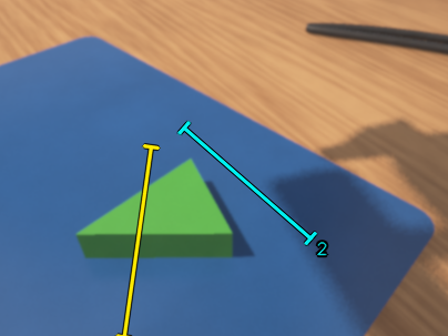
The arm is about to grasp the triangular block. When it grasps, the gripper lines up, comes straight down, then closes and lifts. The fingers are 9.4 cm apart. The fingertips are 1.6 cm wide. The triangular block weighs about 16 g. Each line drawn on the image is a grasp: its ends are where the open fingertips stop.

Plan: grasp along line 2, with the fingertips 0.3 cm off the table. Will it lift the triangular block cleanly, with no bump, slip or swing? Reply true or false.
false
